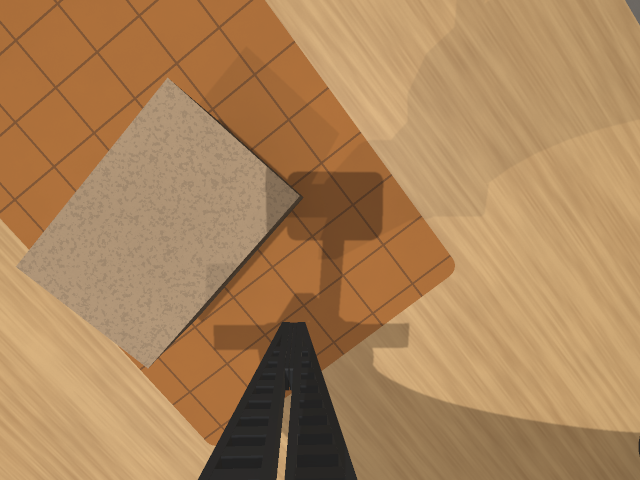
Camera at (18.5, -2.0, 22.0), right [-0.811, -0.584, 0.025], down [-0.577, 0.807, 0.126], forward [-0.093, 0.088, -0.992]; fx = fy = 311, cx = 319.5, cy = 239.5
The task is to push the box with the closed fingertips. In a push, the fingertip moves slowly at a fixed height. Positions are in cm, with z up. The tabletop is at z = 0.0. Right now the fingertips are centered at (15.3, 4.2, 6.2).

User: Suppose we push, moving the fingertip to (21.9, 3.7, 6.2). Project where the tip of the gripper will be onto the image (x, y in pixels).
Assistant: (194, 253)

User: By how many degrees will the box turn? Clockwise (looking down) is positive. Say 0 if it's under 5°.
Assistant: 0

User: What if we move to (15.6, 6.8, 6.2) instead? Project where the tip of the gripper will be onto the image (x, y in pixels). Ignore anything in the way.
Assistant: (260, 366)

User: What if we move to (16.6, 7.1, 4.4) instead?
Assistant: (249, 344)

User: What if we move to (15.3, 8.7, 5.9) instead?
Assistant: (247, 392)

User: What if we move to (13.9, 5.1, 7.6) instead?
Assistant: (304, 372)

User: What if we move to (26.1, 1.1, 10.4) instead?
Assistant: (89, 146)

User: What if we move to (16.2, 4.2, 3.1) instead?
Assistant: (285, 303)

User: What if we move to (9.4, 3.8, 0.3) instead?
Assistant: (366, 338)

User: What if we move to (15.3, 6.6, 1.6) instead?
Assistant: (276, 331)
